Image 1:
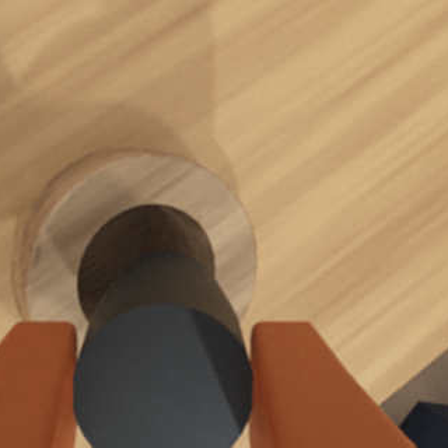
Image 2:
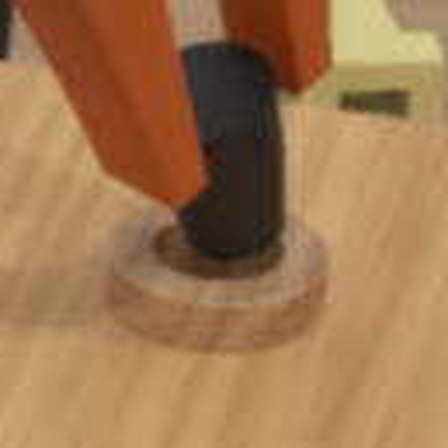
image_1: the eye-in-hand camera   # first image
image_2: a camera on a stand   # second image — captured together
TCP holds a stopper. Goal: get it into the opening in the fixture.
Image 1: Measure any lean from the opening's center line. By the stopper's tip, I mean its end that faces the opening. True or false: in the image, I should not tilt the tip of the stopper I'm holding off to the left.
False
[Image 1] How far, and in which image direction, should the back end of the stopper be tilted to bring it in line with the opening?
21° to the right
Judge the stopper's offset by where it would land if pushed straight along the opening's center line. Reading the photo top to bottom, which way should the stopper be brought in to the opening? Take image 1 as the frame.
Toward the top
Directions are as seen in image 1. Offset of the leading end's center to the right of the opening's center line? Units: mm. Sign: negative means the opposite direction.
0.4
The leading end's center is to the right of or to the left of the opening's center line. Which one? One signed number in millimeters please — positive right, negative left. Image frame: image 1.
0.4
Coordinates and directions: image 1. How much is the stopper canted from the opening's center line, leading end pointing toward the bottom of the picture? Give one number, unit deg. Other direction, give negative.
-2
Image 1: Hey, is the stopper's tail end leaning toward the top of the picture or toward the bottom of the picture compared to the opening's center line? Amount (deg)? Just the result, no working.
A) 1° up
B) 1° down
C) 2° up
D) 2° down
D
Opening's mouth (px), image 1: (147, 276)
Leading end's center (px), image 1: (164, 305)
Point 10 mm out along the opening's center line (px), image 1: (179, 300)
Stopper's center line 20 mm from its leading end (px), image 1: (163, 376)
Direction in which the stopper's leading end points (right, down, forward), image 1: [-0.06, -0.13, 0.99]
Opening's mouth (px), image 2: (218, 248)
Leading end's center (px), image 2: (236, 223)
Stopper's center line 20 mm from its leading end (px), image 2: (210, 111)
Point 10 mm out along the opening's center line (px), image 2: (223, 178)
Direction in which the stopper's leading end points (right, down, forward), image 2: [0.23, 0.55, 0.80]
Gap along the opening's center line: 4.3 mm
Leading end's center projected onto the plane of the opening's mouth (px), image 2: (234, 253)
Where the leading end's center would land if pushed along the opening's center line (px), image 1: (151, 295)
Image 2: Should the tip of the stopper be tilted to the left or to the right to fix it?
The tip should be tilted to the left.
